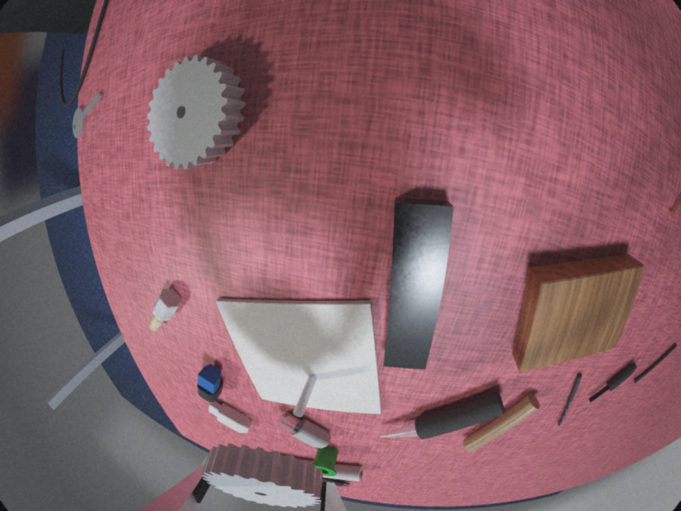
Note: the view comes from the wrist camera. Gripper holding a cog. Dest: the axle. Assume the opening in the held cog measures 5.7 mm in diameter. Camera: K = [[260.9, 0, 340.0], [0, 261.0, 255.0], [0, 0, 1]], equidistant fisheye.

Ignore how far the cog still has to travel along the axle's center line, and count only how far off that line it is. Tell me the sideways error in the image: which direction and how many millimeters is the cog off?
Left, 3.9 mm
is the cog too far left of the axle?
yes
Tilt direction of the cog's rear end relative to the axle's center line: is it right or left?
Right
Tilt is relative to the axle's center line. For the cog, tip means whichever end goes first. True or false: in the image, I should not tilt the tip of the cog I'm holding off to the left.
True
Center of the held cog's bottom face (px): (265, 468)
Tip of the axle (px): (297, 414)
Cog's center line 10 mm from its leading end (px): (261, 487)
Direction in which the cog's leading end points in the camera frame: [0.00, -0.40, 0.92]
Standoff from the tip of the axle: 34.4 mm
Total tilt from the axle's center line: 12 degrees
